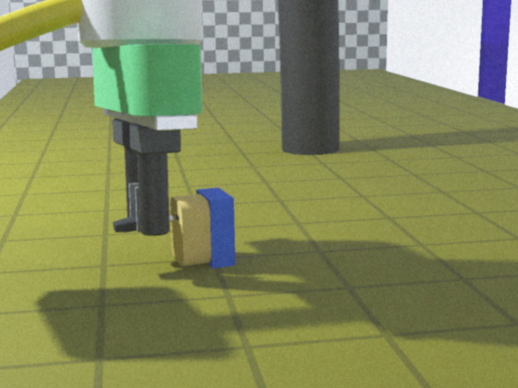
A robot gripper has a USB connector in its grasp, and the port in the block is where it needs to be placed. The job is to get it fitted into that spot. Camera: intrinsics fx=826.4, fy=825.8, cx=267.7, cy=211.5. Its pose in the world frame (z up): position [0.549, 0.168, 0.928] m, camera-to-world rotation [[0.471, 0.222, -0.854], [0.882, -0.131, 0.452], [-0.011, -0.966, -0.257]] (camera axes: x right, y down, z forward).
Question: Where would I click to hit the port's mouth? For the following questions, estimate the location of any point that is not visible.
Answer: (177, 217)
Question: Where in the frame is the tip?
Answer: (171, 217)
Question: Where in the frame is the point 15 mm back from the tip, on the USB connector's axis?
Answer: (142, 222)
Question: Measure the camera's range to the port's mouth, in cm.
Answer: 42.5 cm
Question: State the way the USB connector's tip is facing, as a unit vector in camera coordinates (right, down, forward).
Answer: [0.95, -0.16, 0.27]
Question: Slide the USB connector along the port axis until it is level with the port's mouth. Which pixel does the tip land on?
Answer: (177, 217)
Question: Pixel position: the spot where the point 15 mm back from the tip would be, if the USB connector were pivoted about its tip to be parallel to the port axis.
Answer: (142, 220)
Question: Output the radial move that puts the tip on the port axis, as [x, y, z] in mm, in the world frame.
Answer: [-0.9, 0.1, -0.5]
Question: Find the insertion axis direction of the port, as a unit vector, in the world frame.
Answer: [0.13, 0.99, 0.00]
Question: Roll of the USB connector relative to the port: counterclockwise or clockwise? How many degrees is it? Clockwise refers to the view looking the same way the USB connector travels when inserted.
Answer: Hard to tell from this view: somewhere between 19° clockwise and 10° counterclockwise. I'd look again from closer, or from another side.
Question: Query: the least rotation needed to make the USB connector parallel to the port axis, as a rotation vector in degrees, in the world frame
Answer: [-4, 1, 3]
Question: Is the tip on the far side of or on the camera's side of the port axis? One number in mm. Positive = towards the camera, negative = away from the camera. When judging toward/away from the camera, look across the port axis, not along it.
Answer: +1.0
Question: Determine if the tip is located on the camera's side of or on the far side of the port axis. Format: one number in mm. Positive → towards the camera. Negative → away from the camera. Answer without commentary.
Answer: +1.0
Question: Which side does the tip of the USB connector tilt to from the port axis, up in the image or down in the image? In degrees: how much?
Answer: 3° up
